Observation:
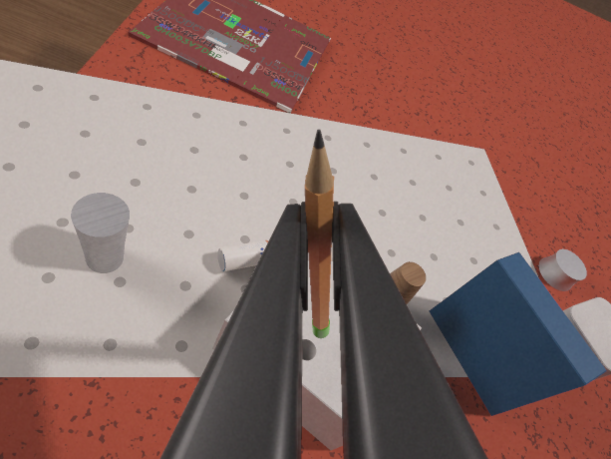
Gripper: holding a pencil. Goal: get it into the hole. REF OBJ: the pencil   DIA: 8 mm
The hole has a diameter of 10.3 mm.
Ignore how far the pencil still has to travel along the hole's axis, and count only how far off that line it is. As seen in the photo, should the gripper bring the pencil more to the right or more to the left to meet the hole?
It should bring it more to the left.
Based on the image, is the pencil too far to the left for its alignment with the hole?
No
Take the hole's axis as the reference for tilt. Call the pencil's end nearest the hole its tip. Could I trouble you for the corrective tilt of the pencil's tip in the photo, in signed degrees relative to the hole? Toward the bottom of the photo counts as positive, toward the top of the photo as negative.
+4°
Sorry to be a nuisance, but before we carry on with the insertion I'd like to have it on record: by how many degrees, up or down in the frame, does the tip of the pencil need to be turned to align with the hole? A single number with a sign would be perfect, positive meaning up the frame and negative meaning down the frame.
-4°
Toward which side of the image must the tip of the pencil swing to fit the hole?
Left
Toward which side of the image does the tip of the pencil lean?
Right
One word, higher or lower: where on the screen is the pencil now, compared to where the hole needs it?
higher
